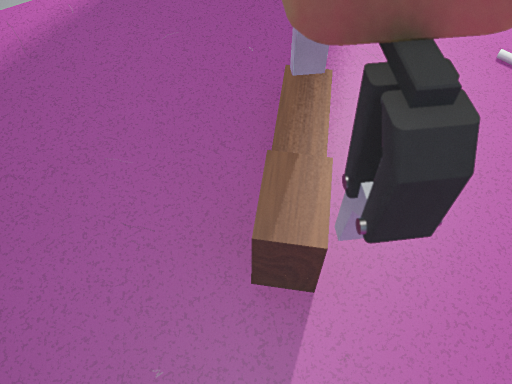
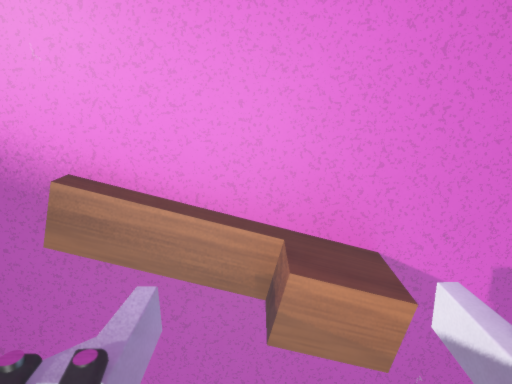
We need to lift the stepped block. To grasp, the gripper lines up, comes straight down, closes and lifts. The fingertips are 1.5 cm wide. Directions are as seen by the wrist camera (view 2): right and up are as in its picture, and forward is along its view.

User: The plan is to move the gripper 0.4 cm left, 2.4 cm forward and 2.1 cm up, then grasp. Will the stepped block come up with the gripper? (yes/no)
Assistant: no

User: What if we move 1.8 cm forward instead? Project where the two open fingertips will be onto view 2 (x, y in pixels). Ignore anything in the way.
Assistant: [174, 292] and [408, 288]
